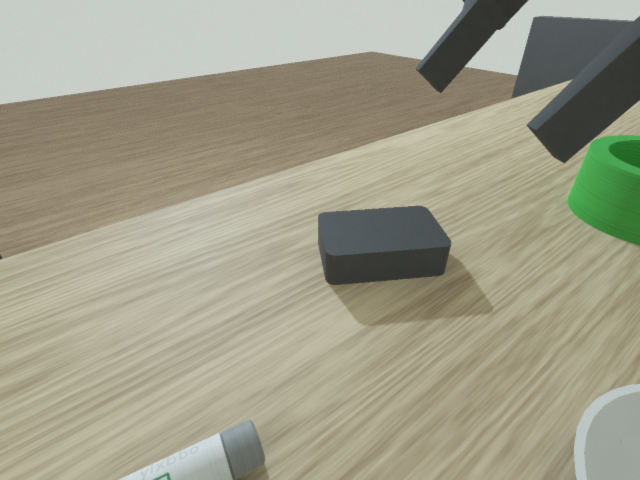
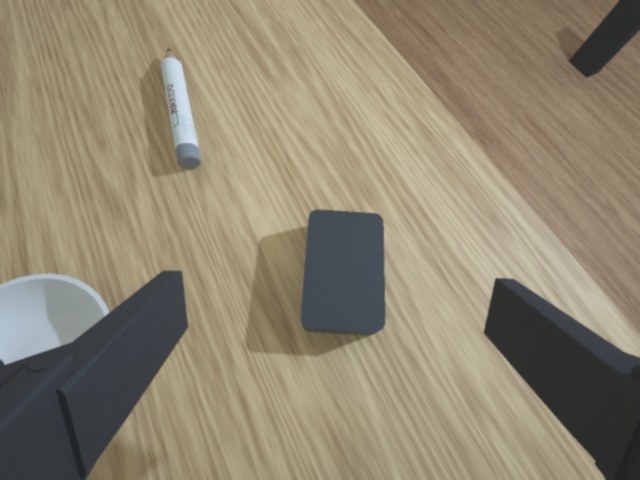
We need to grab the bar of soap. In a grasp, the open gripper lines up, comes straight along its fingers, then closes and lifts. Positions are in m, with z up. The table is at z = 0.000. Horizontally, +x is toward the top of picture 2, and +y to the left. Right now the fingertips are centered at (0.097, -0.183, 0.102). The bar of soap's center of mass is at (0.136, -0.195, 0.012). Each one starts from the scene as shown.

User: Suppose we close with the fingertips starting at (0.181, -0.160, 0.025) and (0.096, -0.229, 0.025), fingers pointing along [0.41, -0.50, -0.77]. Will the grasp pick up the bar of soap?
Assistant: No.

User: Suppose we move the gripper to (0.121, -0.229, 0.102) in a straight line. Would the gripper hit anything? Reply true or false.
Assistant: false

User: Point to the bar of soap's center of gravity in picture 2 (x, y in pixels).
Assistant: (342, 271)

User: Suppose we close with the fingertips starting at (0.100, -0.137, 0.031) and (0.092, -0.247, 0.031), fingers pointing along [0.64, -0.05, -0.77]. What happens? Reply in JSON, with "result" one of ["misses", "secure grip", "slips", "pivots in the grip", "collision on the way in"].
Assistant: {"result": "misses"}

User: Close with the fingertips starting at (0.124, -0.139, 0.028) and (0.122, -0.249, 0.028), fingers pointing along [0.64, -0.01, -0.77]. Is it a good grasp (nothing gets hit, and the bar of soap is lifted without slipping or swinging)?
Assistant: Yes.

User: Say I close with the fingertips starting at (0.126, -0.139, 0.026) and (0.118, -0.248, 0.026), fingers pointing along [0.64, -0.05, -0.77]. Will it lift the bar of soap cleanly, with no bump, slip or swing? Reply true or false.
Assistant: true

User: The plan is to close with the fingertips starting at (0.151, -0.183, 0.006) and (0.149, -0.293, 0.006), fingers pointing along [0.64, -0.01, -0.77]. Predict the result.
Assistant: A finger hits the bar of soap on the way in.

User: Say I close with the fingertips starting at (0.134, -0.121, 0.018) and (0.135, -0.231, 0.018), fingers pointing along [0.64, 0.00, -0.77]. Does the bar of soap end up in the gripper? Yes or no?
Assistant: Yes

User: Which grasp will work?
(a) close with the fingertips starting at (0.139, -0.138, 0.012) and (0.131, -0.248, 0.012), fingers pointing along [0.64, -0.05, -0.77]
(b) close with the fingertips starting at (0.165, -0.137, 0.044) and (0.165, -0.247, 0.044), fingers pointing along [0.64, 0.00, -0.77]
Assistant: (a)
